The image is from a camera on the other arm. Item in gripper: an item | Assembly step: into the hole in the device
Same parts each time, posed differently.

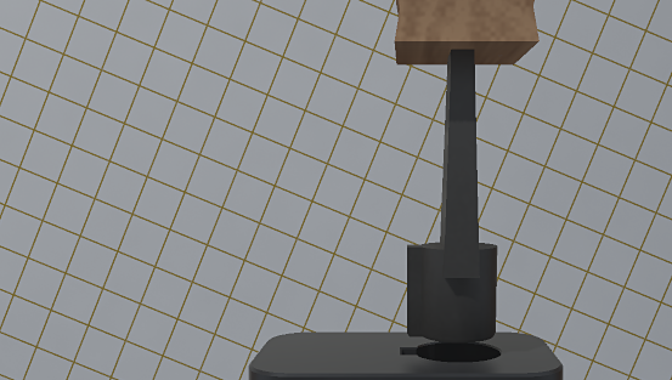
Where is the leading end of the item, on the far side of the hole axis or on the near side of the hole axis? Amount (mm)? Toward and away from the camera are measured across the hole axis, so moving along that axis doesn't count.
0.0 mm
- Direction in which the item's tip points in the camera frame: [0.00, 0.99, 0.16]

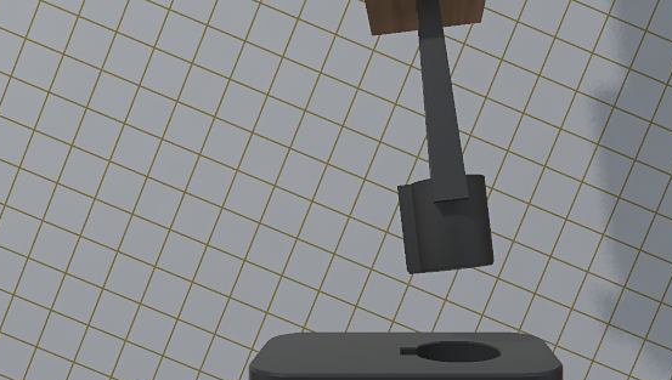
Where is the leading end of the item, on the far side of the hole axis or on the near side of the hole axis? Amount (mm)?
Far side, 2.3 mm
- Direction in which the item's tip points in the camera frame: [0.11, 0.99, 0.00]

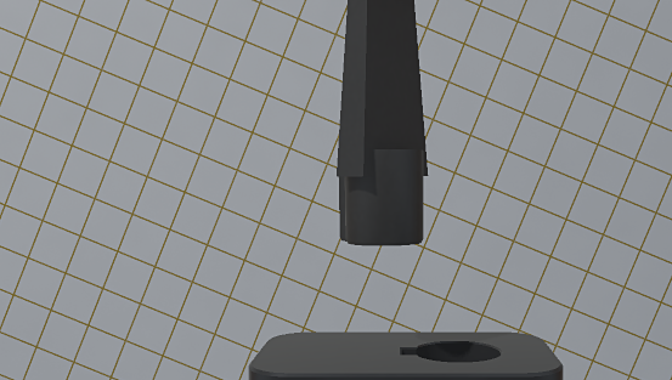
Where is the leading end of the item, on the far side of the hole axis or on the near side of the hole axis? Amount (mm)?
Far side, 0.1 mm
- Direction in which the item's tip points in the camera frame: [0.01, 0.99, 0.15]

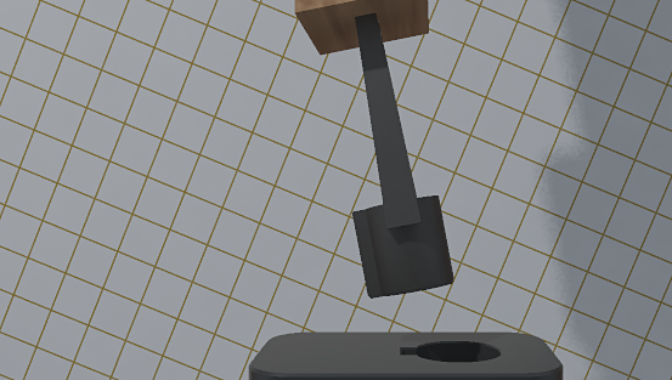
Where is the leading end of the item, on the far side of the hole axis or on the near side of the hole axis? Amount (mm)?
Far side, 2.3 mm
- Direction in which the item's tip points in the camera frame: [0.18, 0.98, 0.05]

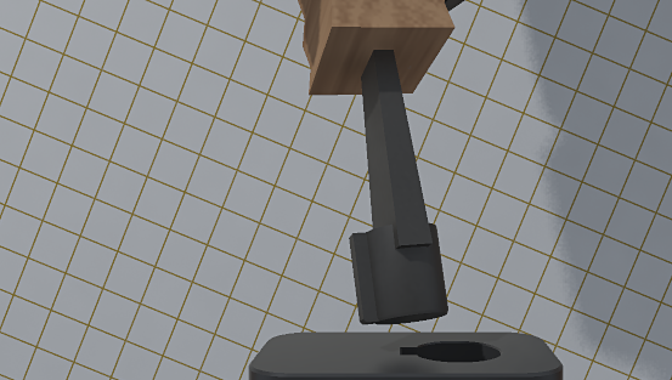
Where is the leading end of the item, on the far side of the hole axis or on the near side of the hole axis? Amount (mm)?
Near side, 0.2 mm
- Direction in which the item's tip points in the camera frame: [0.13, 0.98, -0.14]
